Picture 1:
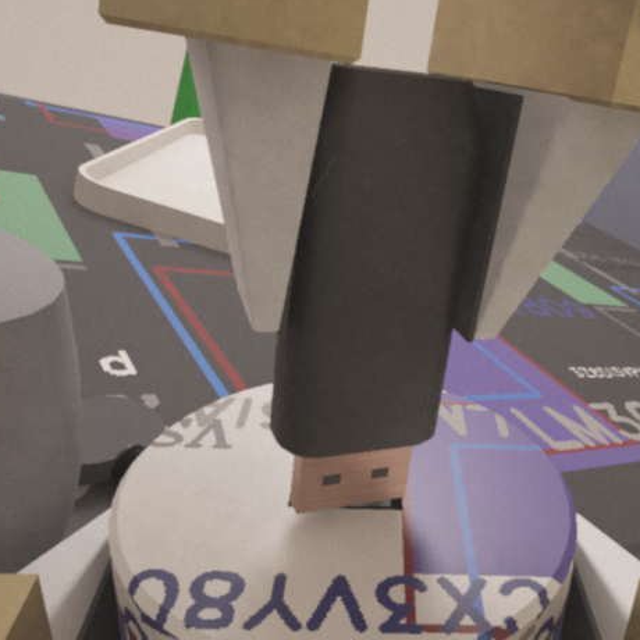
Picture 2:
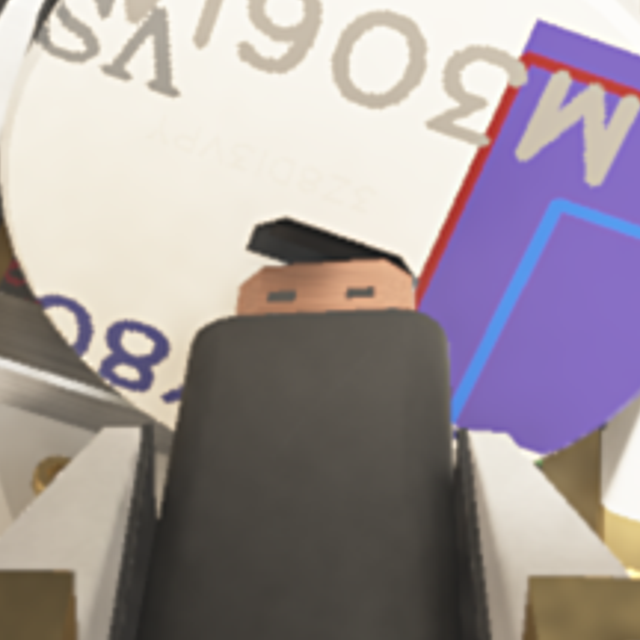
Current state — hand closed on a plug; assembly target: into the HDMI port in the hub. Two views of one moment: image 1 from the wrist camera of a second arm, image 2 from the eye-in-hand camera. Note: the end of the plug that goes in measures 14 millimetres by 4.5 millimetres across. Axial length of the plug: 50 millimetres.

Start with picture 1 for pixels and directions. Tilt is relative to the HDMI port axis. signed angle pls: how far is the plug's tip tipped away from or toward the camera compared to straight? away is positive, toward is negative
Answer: -2°

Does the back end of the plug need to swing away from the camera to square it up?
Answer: No

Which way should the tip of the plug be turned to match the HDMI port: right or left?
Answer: Right

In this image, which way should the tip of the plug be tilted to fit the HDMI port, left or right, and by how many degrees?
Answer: Right, 5 degrees

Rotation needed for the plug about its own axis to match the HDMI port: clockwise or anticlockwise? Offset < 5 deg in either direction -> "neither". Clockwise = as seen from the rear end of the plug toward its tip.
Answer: Clockwise

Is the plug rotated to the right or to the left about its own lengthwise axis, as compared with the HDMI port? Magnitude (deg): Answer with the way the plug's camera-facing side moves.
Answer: Right, 23 deg

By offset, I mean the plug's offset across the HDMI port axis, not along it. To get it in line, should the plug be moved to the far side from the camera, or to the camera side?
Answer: To the far side from the camera, 1.7 mm.

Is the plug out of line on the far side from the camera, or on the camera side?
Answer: On the camera side, 1.7 mm.
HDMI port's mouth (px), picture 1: (346, 496)
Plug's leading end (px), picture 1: (345, 495)
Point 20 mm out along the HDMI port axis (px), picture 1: (350, 354)
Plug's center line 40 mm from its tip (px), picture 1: (387, 171)
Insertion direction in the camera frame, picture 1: [-0.05, 0.92, 0.39]
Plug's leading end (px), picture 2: (325, 283)
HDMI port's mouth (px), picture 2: (335, 257)
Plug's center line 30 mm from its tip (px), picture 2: (304, 576)
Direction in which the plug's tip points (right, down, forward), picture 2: [0.02, -0.45, 0.89]
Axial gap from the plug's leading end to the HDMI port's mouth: 1.5 mm
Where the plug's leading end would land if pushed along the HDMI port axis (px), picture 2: (328, 272)
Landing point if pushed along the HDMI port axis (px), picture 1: (345, 505)
